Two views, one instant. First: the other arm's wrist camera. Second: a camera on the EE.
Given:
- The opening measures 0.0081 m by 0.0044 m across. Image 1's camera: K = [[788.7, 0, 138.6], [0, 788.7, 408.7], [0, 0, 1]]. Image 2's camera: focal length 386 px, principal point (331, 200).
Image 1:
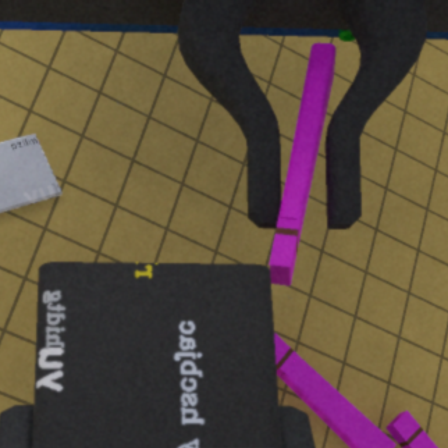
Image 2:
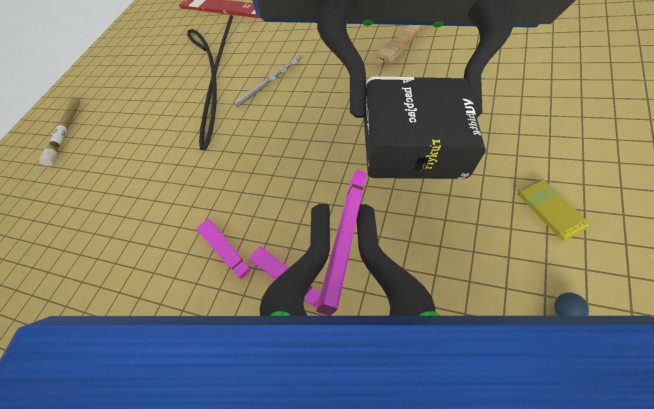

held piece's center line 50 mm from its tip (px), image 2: (327, 304)

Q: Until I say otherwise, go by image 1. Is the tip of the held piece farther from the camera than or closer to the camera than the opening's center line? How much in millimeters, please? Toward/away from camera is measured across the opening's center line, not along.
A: farther, 6 mm

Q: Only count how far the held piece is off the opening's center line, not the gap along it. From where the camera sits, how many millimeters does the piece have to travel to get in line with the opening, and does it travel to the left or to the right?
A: 23 mm, to the left

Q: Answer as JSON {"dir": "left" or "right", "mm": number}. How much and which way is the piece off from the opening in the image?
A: {"dir": "right", "mm": 23}
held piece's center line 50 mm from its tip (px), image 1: (321, 68)
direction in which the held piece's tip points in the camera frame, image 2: [0.23, -0.83, 0.51]

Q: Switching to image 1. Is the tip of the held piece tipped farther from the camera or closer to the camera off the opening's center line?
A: closer
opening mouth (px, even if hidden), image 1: (157, 290)

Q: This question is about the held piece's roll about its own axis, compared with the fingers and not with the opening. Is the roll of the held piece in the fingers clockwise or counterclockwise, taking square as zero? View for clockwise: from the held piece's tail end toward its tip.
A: clockwise

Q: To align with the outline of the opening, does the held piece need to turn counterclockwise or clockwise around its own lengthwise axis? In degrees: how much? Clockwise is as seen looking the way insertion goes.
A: counterclockwise, 12°
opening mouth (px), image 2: (421, 164)
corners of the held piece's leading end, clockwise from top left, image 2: (356, 168), (367, 172), (360, 183), (350, 179)
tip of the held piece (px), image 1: (280, 275)
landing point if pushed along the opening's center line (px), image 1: (281, 296)
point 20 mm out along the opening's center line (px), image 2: (428, 210)
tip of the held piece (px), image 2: (358, 176)
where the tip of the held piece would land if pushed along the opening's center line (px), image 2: (358, 166)
